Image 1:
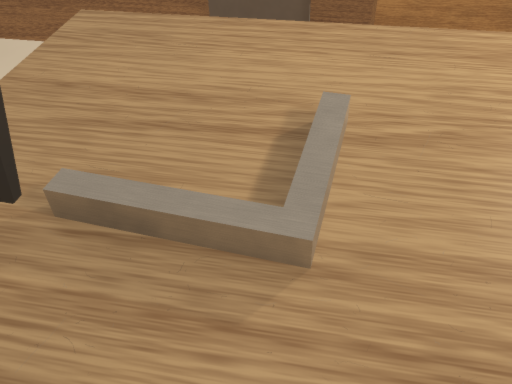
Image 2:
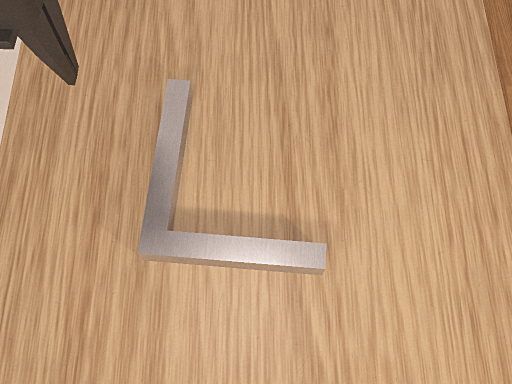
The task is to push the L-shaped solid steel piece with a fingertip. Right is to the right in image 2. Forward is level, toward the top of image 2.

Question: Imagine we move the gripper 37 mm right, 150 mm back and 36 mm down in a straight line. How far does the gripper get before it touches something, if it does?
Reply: All the way
